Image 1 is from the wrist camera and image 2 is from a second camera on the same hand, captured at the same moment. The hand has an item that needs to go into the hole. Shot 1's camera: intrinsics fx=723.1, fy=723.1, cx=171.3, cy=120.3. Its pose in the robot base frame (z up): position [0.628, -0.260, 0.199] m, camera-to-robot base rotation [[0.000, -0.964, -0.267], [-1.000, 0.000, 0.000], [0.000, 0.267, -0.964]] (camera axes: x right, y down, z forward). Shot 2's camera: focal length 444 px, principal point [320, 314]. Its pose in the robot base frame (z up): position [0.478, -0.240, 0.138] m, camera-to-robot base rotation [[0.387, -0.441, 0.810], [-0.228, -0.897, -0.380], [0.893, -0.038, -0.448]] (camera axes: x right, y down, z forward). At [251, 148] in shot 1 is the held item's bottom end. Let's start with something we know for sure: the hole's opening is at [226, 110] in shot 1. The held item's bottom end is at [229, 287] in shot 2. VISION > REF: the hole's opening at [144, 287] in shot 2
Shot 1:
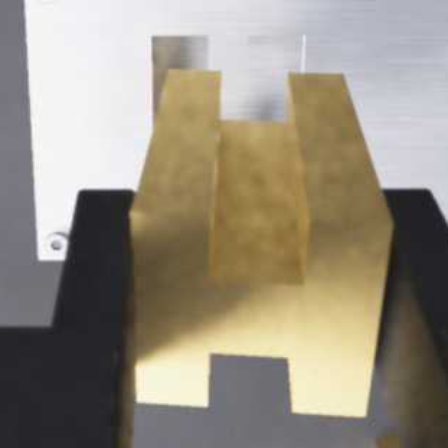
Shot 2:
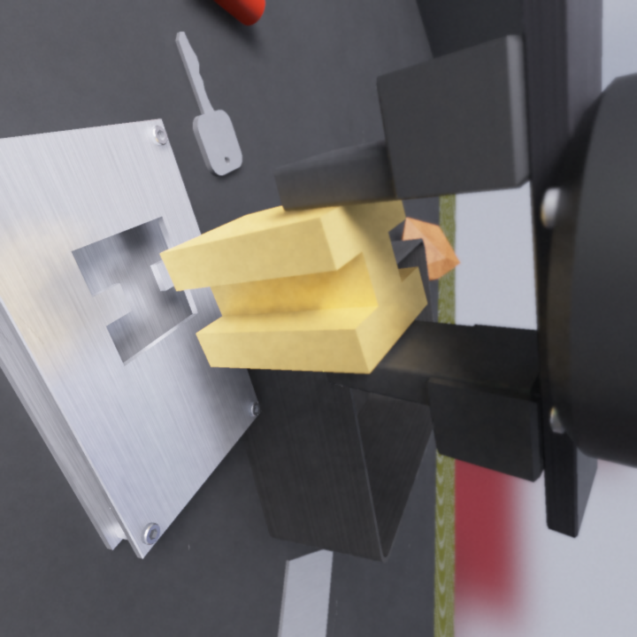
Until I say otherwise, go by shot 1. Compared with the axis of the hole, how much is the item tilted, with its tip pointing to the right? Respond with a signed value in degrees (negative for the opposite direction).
+8
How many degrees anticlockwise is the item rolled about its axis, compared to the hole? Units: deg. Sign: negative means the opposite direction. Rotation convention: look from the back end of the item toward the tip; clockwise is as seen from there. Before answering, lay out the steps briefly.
Across its tip, its midline runs from [169, 145] to [335, 151]
Matched to the hole, that would run from [169, 145] to [335, 151]
So it's rolled about 0°
Answer: 0
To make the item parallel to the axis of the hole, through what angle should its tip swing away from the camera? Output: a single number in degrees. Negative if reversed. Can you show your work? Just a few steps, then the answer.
If it were straight, the item would be seen about 19° from end-on
It's seen about 27° from end-on
Its back end leans 27 - 19 = 8° further from the camera, so its tip points nearer to the camera
Answer: +8
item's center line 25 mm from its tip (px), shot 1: [252, 212]
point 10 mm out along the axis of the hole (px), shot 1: [229, 120]
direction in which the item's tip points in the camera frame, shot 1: [0.09, -0.43, 0.90]
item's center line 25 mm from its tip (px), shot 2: [290, 279]
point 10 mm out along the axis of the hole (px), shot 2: [166, 285]
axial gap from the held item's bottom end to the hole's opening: 34.5 mm
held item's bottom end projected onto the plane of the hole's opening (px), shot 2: [148, 293]
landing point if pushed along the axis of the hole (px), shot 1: [237, 108]
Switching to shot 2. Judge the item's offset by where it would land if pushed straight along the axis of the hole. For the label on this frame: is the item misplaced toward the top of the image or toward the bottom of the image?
Bottom
